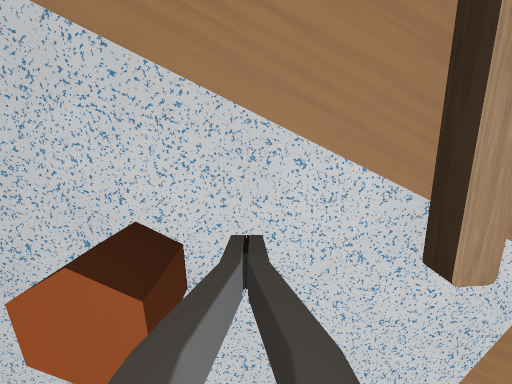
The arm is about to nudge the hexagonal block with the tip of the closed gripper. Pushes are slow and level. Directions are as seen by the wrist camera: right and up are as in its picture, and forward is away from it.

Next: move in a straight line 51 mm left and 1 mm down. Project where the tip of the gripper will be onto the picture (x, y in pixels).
(154, 252)

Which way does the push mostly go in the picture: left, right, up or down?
left

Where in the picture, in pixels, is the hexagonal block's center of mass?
(118, 294)

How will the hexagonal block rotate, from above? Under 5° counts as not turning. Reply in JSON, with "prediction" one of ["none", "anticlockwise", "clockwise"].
{"prediction": "anticlockwise"}

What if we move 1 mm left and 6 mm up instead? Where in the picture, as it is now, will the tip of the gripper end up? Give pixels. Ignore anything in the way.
(245, 240)

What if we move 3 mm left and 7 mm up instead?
(240, 237)
